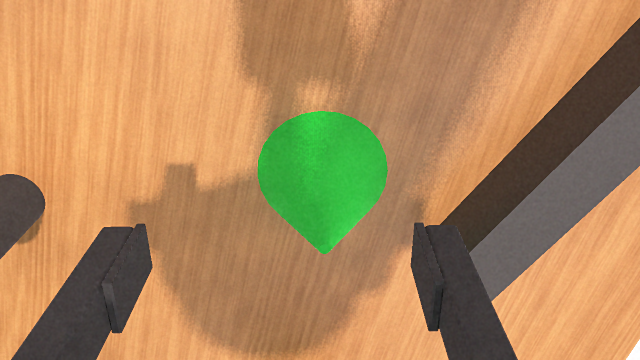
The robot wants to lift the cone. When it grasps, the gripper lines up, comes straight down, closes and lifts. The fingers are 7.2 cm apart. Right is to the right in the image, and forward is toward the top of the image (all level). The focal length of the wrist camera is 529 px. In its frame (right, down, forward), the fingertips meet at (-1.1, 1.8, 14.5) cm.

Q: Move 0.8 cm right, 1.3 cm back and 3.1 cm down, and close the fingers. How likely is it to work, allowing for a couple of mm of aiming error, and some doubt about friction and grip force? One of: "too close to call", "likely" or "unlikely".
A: likely

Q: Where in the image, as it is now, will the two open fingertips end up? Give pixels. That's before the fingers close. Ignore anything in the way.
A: (205, 226) and (418, 225)

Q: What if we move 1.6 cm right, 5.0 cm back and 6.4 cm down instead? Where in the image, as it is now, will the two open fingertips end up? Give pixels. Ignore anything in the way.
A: (246, 261) and (415, 260)

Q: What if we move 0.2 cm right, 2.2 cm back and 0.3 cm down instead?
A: (169, 303) and (411, 302)
